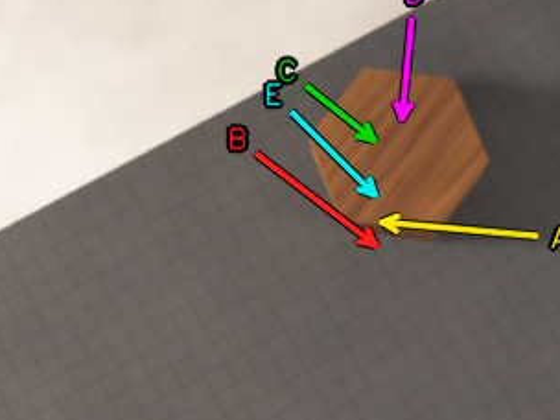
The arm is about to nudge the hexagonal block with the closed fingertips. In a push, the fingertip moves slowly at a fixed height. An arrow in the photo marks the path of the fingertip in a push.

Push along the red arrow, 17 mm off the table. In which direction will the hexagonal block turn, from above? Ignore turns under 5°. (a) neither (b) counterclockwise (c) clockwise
b

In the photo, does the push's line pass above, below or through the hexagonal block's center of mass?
Below it

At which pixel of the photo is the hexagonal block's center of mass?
(398, 156)

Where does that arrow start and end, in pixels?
From (256, 154) to (375, 244)
